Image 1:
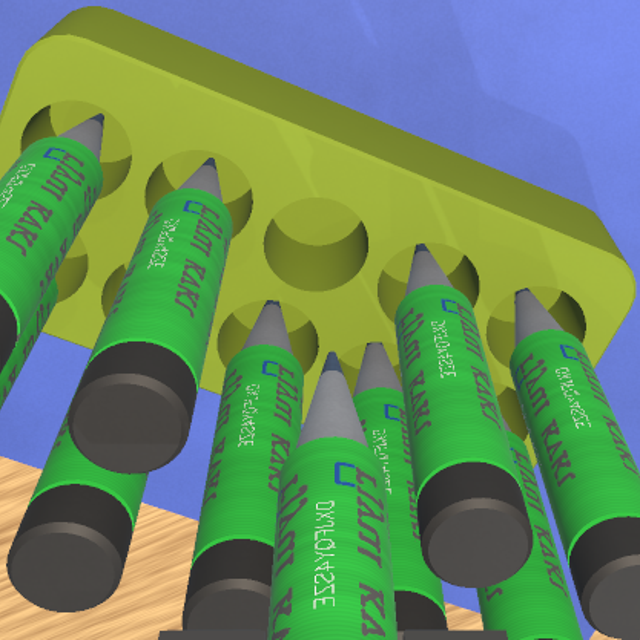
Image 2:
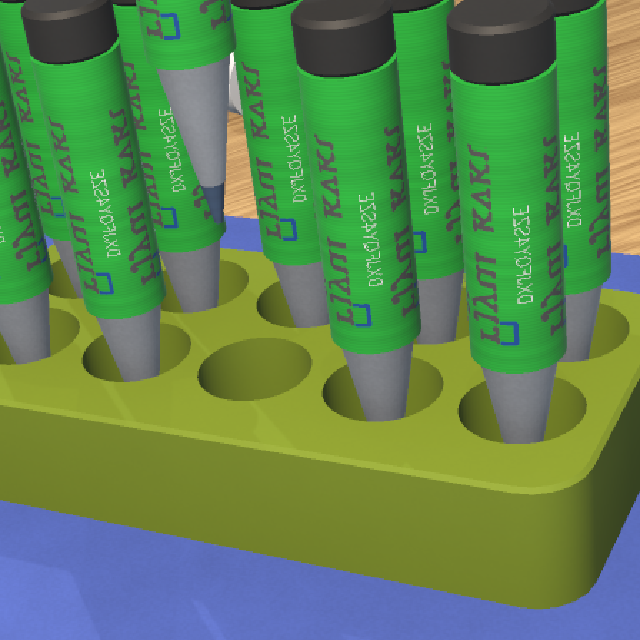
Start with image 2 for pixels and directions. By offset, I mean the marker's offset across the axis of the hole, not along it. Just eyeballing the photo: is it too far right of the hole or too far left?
It's too far left.

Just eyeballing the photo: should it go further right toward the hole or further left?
It should go further right.

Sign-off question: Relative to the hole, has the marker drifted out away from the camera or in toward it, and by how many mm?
Out away from the camera, 9 mm

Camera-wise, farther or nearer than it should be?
Farther

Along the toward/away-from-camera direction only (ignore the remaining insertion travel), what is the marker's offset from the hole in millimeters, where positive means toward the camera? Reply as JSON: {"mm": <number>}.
{"mm": -9}
